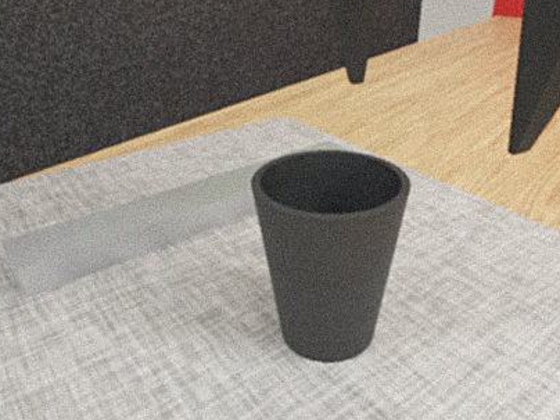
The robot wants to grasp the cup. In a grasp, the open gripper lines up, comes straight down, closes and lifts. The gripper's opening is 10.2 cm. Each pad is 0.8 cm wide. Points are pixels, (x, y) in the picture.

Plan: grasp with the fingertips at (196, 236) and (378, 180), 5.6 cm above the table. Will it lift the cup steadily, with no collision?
No.
